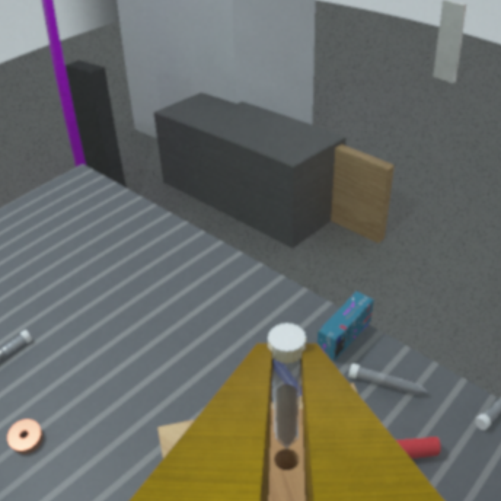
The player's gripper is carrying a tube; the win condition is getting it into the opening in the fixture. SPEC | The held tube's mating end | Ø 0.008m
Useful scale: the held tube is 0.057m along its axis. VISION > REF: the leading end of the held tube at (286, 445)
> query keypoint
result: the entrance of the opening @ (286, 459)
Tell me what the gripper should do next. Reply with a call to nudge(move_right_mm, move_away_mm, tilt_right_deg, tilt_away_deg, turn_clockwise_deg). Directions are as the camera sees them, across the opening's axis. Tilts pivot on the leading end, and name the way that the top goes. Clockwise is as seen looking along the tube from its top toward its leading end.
nudge(0.0, 0.0, 0, 0, 0)
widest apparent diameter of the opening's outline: 26 px
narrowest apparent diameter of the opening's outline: 22 px
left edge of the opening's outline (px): (273, 459)
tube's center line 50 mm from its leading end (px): (286, 352)
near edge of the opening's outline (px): (286, 470)
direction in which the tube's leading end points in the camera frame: [0.00, 0.72, 0.69]
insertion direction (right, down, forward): [0.00, 0.72, 0.69]
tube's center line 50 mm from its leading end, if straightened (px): (286, 352)
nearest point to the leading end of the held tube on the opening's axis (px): (286, 445)
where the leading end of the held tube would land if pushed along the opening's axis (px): (286, 459)
